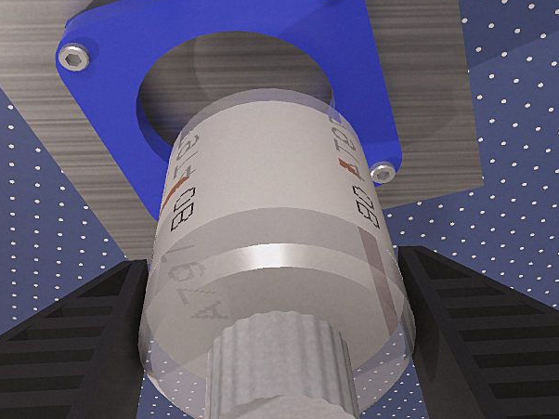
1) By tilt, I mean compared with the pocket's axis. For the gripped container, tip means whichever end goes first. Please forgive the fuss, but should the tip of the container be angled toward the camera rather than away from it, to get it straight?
Yes

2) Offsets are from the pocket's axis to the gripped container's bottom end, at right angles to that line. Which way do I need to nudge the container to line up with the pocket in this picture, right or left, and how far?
Left, 6.1 mm

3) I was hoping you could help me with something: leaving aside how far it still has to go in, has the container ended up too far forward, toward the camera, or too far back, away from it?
back
